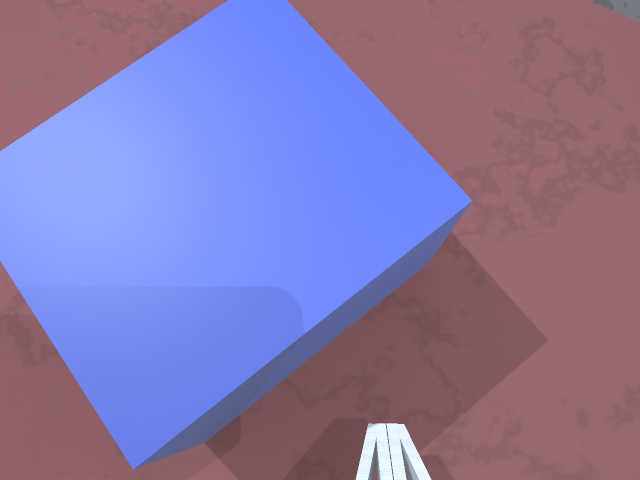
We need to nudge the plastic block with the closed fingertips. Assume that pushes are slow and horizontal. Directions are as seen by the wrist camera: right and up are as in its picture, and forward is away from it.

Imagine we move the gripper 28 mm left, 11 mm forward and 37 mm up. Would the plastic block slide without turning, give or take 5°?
Yes
